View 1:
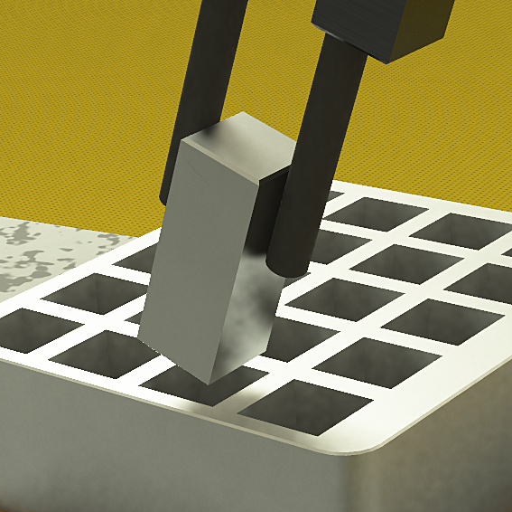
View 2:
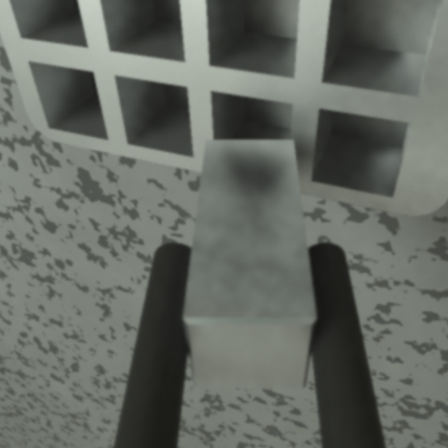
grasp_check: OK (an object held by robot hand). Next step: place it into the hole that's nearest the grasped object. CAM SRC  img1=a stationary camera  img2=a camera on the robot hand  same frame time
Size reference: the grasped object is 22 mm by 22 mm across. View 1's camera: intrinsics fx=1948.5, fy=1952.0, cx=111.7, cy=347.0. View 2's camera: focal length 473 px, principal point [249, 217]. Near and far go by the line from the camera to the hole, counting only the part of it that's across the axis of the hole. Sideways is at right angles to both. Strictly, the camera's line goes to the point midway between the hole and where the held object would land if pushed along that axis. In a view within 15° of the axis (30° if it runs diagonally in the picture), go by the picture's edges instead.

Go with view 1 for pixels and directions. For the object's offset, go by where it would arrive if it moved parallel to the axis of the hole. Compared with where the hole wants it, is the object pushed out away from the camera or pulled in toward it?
Pulled in
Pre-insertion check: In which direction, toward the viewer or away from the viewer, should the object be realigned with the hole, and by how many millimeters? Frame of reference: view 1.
Away from the viewer, 6.2 mm
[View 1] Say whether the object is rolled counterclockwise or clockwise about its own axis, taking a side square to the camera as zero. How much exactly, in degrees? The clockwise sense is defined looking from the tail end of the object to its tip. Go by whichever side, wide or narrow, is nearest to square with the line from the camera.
clockwise, 31°
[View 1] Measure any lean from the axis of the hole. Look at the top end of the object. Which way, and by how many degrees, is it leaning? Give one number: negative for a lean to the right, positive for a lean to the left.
-14°
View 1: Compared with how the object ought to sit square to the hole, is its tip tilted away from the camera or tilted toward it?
Away from the camera
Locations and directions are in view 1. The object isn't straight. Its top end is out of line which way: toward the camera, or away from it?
toward
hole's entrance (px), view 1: [204, 379]
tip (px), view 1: [200, 347]
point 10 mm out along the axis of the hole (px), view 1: [202, 341]
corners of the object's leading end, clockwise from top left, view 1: [140, 341], [194, 311], [260, 353], [207, 385]
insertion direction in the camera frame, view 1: [0.07, 0.92, 0.39]
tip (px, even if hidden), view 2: [249, 173]
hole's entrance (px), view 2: [250, 135]
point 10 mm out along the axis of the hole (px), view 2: [238, 153]
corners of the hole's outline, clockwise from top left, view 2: [210, 90], [292, 103], [287, 176], [214, 161]
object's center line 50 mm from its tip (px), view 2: [249, 331]
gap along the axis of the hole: 11.0 mm
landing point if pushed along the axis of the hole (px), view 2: [262, 152]
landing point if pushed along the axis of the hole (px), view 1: [203, 389]
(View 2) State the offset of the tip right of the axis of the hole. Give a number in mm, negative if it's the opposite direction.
+5.5
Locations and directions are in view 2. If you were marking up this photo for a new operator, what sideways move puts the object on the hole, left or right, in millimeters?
Left, 5.5 mm
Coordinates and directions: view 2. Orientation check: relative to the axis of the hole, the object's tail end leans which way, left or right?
right
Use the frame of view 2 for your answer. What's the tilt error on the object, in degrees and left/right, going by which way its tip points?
18° left
